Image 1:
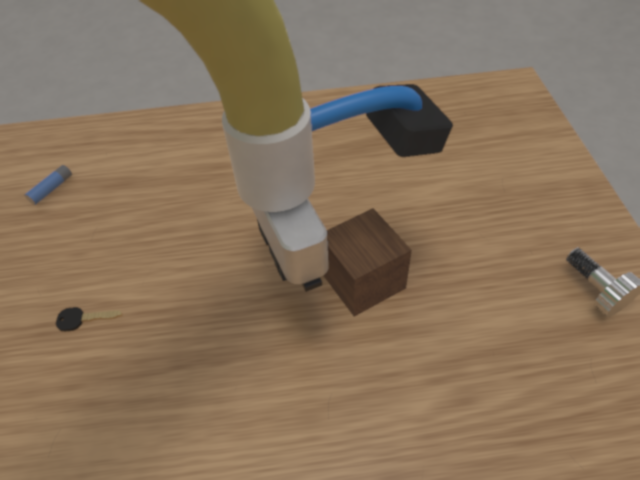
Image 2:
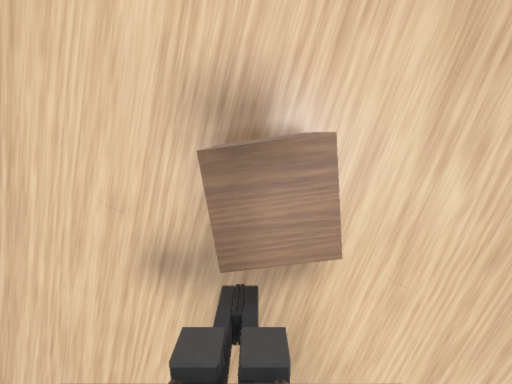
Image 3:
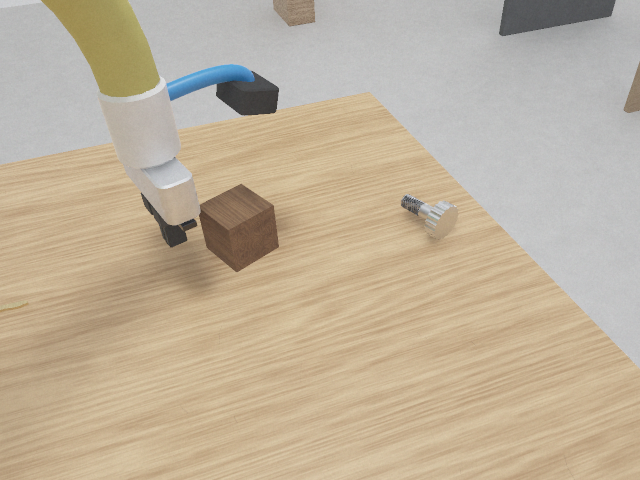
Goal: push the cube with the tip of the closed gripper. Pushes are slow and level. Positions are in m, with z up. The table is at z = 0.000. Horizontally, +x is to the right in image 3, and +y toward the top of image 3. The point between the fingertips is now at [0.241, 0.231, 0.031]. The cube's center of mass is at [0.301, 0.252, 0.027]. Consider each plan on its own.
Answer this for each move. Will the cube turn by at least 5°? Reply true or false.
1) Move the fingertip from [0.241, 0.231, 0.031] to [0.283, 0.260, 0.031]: true
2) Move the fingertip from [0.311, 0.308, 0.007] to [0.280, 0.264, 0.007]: true
